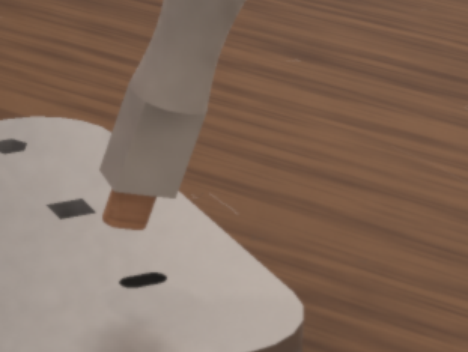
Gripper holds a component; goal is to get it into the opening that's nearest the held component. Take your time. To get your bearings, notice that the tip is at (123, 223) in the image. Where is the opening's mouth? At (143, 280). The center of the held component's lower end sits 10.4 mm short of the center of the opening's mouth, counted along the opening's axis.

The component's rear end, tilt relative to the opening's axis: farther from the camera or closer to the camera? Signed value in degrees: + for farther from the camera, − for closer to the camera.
-1
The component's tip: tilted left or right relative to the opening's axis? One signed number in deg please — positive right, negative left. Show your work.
Tip at (123, 223)
30 mm back along its center line: (185, 48)
If it were straight, that would be at (122, 38)
The difference has a component of 62.9 px right
At about 6.78 px/mm, that's 62.9 / 6.78 = 9.3 mm
Its rear end leans asin(9.3 / 30) = 18° that way, so its tip points left
=> -18
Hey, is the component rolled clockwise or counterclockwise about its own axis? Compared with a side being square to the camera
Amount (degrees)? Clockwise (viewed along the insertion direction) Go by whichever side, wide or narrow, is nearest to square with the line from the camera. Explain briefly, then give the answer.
Across its tip, its midline runs from (102, 221) to (144, 225)
Square to the camera, that would run from (101, 215) to (145, 231)
So it's rolled about 29° counterclockwise
=> Counterclockwise, 29°
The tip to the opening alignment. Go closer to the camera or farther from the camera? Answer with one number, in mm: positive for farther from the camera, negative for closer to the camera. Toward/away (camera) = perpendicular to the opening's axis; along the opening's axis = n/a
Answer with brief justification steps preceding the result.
Tip at (123, 223), opening at (143, 280)
Gap along the axis ≈ 10.4 mm
Pushed straight in, it lands at (124, 284)
Its miss has a component of 4.1 px closer to the camera
Scale that way ≈ 2.82 px/mm
Offset = 4.1 / 2.82 = 1.5 mm
=> 1.5
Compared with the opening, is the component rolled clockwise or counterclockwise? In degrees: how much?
Clockwise, 2°
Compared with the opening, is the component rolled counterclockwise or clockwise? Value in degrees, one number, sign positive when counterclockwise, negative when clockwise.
-2
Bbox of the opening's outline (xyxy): [119, 272, 167, 288]
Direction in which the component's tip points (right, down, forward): [-0.30, 0.85, 0.42]
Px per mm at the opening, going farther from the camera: 2.8
